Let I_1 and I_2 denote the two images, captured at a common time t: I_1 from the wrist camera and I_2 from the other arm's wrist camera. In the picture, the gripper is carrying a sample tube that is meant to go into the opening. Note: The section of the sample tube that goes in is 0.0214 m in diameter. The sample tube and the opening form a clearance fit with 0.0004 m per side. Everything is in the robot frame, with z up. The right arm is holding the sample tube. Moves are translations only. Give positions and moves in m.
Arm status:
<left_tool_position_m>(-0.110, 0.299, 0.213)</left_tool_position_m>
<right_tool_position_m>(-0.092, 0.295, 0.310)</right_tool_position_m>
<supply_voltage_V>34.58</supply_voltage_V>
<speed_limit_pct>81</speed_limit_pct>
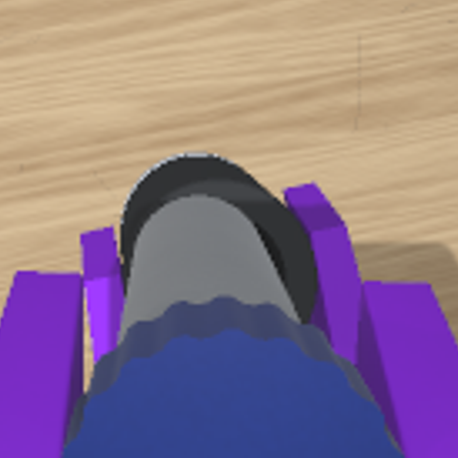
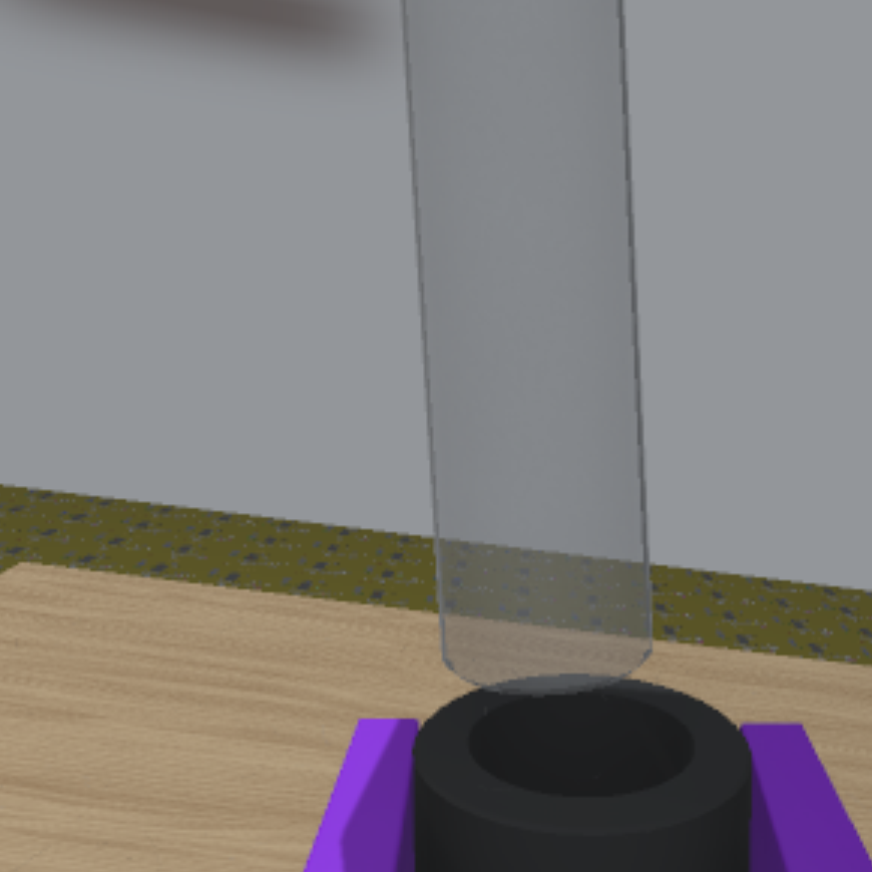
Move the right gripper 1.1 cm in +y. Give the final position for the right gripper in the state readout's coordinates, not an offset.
(-0.092, 0.306, 0.310)
